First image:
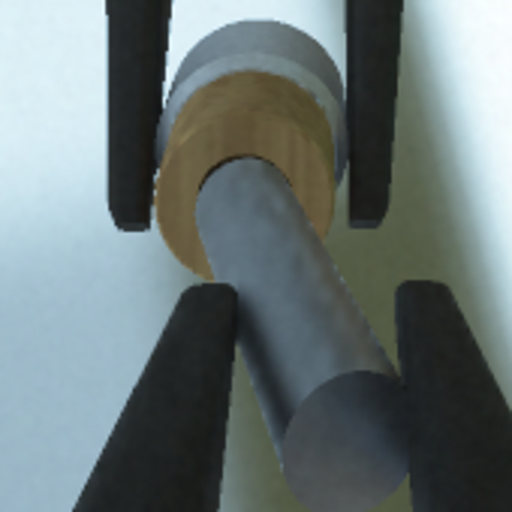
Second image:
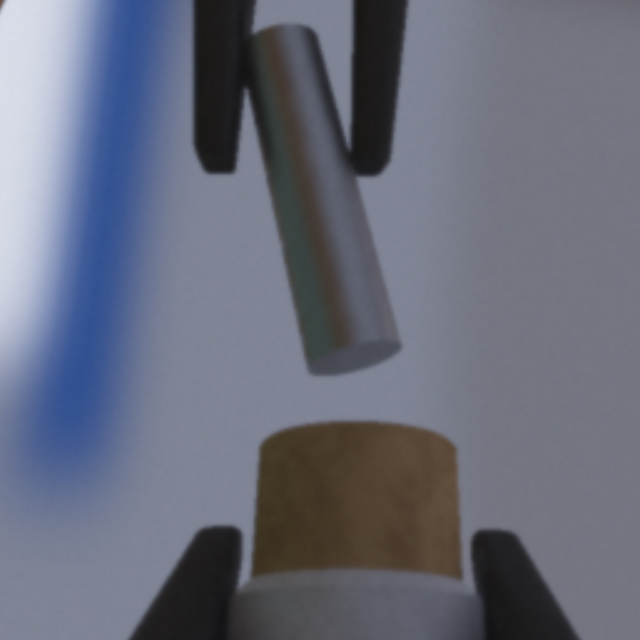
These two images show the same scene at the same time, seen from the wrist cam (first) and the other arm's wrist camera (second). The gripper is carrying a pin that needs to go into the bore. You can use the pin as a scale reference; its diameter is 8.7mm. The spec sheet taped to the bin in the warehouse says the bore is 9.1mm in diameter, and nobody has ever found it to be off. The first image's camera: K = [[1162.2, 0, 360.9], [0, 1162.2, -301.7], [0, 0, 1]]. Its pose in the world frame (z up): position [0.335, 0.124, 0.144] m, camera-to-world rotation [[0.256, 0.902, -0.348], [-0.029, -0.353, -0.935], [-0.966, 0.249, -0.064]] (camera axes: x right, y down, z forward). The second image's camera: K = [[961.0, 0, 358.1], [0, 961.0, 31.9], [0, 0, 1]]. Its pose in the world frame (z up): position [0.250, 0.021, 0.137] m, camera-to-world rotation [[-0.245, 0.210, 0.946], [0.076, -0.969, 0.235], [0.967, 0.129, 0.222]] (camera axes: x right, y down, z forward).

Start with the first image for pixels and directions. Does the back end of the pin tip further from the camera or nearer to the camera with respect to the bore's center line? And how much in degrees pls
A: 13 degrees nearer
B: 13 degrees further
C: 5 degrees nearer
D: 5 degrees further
C

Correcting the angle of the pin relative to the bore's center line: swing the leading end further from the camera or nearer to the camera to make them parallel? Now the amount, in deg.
5 degrees nearer

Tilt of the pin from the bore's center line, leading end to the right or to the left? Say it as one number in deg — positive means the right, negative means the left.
-14

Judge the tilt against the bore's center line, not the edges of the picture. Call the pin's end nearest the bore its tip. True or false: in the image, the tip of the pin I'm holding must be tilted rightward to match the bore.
True

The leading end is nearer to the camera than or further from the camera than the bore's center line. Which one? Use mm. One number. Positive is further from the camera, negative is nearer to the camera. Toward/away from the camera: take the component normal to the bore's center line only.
-2.7

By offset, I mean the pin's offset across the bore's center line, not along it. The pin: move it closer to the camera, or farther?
Farther
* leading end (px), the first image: [243, 207]
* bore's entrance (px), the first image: [244, 201]
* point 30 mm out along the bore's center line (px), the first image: [216, 409]
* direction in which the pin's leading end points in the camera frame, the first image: [-0.29, 0.00, 0.96]
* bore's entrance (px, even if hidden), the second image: [358, 446]
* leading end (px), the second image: [355, 358]
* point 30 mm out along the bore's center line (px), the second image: [361, 146]
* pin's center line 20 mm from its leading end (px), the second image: [307, 161]
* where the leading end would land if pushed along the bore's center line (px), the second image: [354, 438]
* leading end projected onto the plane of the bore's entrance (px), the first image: [248, 173]
